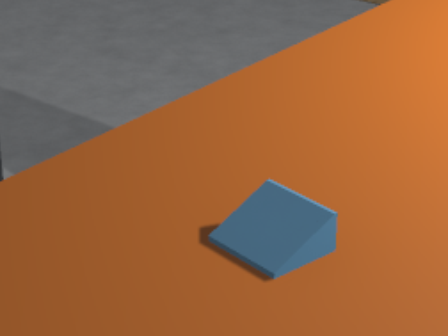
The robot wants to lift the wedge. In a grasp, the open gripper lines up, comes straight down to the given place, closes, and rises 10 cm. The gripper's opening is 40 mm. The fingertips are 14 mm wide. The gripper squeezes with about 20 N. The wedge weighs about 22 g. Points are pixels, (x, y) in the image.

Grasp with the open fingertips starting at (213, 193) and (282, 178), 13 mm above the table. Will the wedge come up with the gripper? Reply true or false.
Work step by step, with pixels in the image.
Way in: clear.
Between the pads: nothing. They close 5 mm to the side of it.
Answer: false
